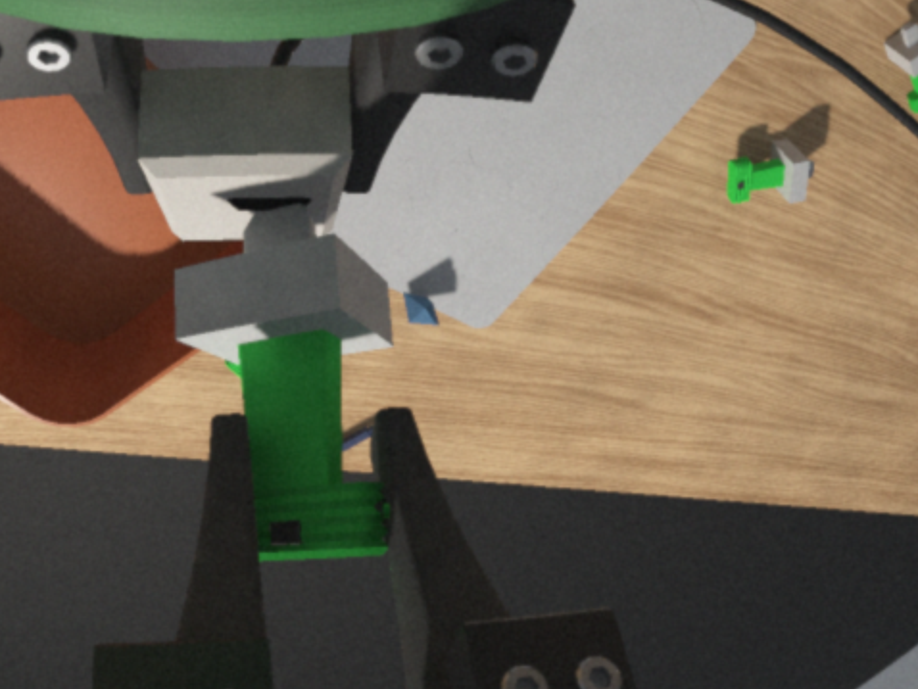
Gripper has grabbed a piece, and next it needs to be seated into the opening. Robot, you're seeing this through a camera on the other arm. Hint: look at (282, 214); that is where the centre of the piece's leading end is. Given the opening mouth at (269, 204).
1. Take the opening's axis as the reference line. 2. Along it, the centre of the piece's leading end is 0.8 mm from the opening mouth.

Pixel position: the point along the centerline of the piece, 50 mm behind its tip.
(299, 540)
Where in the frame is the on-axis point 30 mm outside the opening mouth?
(271, 400)
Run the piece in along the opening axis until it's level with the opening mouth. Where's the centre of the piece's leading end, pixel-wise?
(281, 209)
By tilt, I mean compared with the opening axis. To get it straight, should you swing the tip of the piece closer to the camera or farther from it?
closer
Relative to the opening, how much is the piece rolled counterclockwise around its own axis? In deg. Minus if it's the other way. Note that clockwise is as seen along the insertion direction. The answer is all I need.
+26
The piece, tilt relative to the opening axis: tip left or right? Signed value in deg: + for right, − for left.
-2
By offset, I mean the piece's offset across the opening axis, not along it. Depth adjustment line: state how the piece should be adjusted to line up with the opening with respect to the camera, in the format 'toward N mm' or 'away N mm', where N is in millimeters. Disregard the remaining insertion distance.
toward 3 mm
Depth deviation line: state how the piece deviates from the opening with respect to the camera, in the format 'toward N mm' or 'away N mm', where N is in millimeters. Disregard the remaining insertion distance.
away 3 mm
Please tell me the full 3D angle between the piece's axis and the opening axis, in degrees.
8 degrees
